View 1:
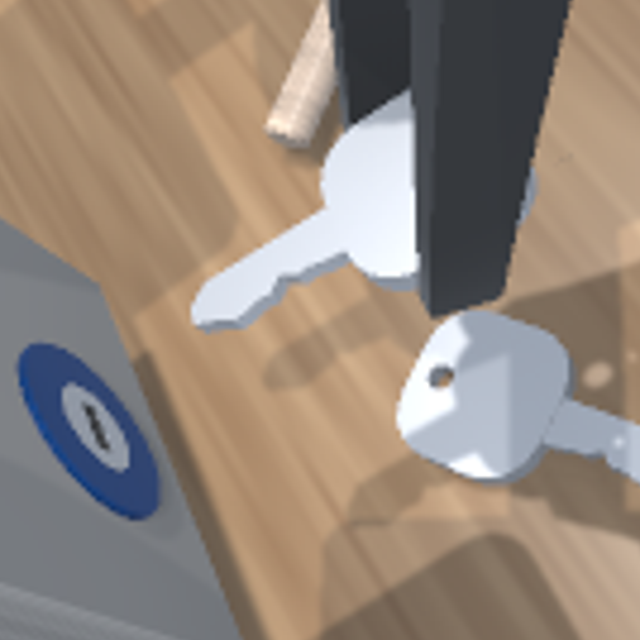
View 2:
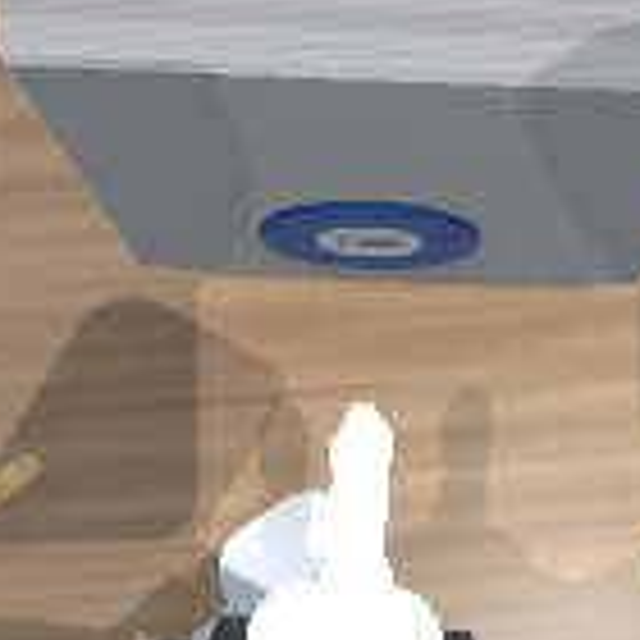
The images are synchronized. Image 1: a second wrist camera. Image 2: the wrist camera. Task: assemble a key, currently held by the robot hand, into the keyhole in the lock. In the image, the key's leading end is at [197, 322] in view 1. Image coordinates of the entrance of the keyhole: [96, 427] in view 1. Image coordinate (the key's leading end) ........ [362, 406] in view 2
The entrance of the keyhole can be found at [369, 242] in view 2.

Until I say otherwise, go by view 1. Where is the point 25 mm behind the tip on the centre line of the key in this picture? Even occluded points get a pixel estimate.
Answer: [371, 215]

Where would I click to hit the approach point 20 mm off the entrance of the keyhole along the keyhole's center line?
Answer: [216, 343]

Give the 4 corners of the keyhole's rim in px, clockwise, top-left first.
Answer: [81, 401], [95, 408], [112, 453], [98, 447]

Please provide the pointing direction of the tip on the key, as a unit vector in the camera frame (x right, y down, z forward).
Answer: [-0.84, 0.47, 0.26]

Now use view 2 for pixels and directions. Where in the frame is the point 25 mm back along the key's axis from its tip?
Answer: [347, 616]

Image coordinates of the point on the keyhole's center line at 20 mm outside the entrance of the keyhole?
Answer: [366, 404]

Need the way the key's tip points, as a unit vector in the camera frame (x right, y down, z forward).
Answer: [0.07, -1.00, -0.03]

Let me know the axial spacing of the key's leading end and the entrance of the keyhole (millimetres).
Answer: 21.1 mm

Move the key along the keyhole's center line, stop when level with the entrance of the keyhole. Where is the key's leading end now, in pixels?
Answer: [366, 227]

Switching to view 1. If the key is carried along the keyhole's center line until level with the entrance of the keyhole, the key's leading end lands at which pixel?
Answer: [67, 415]

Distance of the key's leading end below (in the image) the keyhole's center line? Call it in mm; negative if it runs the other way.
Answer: -3.4

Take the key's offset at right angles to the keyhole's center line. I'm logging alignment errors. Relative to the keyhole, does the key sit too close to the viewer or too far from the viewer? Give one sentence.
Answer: It sits too close to the viewer.

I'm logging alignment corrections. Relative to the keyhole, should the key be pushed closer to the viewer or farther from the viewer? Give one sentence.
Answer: It should be pushed farther from the viewer.

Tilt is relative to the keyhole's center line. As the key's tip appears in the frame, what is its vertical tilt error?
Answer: Tip tilted up

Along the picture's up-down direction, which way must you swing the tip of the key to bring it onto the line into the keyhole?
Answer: Downward

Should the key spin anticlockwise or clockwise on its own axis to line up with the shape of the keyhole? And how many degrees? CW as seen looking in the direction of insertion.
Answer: Can't tell exactly from this view: probably between 3° clockwise and 26° anticlockwise. A closer look or another angle would help.
